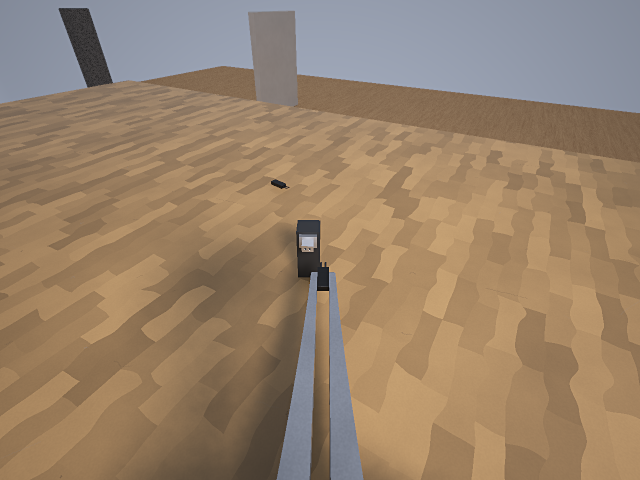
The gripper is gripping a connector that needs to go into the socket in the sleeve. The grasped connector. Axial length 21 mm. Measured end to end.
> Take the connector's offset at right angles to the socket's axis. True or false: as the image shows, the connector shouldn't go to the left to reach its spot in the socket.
False
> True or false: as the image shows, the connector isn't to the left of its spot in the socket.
True
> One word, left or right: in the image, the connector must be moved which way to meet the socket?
left
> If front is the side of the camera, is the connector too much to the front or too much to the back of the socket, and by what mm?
Too much to the back, 1.4 mm.
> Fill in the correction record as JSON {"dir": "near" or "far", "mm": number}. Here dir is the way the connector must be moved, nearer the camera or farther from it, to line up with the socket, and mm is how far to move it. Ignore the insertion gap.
{"dir": "near", "mm": 1.4}
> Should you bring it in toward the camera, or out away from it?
In toward the camera
